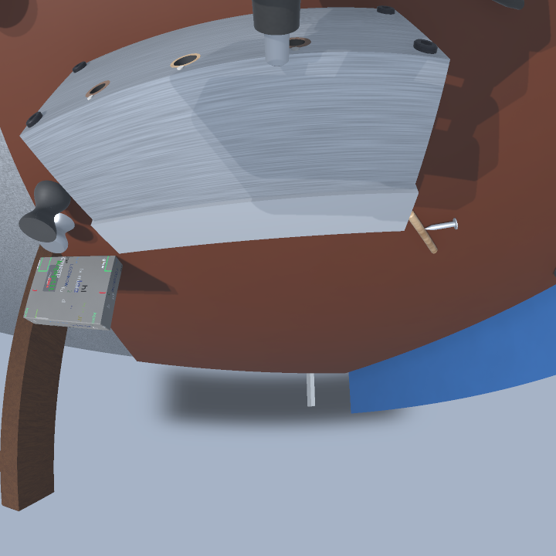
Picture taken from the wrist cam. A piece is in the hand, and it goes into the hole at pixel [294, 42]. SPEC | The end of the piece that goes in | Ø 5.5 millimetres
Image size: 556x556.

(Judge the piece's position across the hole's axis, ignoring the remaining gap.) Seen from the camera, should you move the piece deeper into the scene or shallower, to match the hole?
Deeper
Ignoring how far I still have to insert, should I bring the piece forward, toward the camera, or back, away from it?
I should bring it back.
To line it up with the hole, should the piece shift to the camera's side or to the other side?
the other side
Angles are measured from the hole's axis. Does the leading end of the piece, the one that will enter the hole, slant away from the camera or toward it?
away
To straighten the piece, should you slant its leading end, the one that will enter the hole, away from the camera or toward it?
toward
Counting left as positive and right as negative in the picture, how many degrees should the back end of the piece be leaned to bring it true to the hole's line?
5.9°
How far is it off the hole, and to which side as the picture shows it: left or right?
5 mm to the left
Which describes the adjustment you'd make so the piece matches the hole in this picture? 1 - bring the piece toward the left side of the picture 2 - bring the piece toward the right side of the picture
2
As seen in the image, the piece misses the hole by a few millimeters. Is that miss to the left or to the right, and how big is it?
To the left, 5 mm
